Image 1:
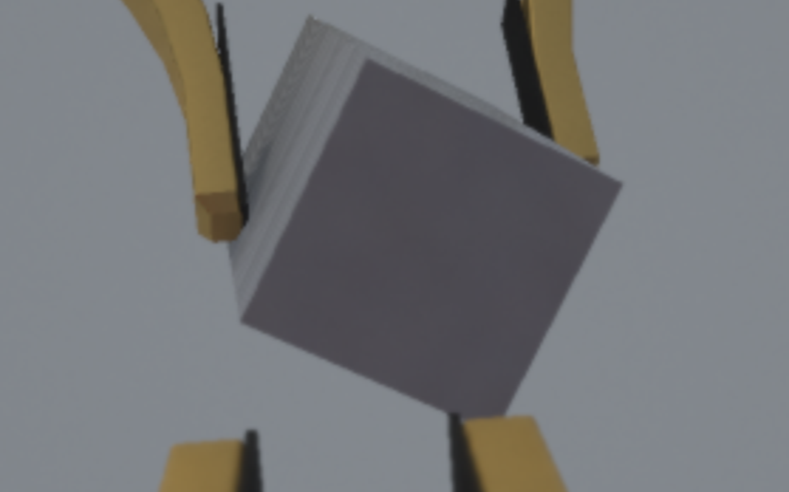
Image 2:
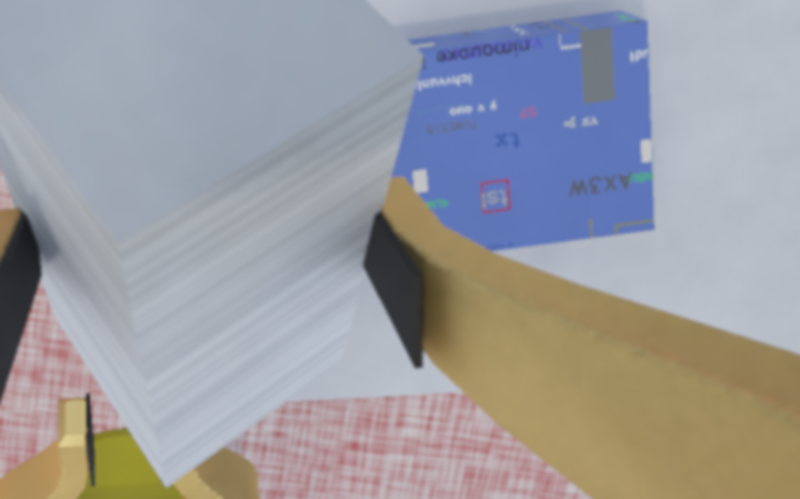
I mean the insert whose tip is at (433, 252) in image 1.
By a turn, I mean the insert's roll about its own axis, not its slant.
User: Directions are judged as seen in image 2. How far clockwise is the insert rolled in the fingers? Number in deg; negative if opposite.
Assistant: -30
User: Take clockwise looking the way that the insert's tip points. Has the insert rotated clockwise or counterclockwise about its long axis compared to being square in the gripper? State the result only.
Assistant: counterclockwise
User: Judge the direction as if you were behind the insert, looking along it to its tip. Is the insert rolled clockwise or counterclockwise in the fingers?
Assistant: counterclockwise
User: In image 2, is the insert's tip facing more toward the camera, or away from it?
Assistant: away
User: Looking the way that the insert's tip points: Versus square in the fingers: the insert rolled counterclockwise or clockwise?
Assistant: counterclockwise
